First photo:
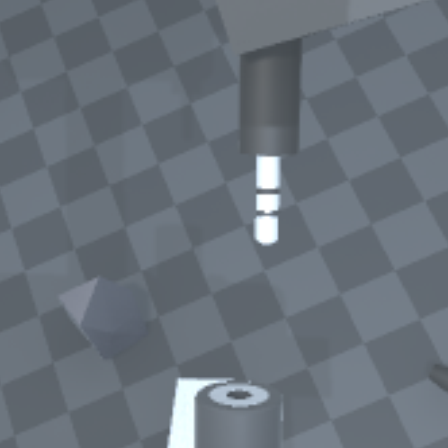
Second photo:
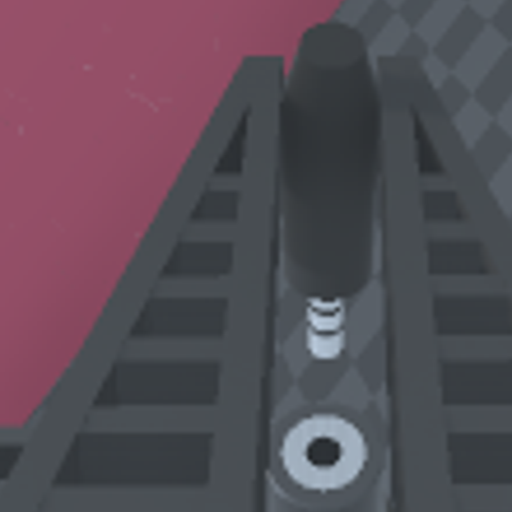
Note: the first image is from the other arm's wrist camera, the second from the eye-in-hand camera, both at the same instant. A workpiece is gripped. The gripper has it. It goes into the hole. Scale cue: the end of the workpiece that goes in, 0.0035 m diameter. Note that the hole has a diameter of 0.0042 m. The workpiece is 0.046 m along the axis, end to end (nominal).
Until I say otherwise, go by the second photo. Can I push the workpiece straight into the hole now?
Not yet. Move the workpiece 4.0 mm away from the camera. Then guide it straight in.
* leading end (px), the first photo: [266, 242]
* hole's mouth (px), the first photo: [239, 394]
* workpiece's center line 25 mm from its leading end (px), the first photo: [270, 78]
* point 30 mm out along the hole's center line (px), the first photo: [241, 213]
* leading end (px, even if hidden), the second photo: [325, 347]
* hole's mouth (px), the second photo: [323, 452]
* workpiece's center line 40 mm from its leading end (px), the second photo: [331, 87]
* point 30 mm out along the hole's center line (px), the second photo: [323, 291]
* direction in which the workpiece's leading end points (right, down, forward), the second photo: [-0.02, 0.80, 0.60]
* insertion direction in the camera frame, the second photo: [-0.01, 0.80, 0.60]
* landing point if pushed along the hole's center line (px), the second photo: [325, 483]
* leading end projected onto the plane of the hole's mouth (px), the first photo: [263, 396]

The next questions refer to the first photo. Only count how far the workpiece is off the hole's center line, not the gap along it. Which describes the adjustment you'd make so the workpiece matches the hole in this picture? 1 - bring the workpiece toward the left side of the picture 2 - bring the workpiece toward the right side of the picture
1
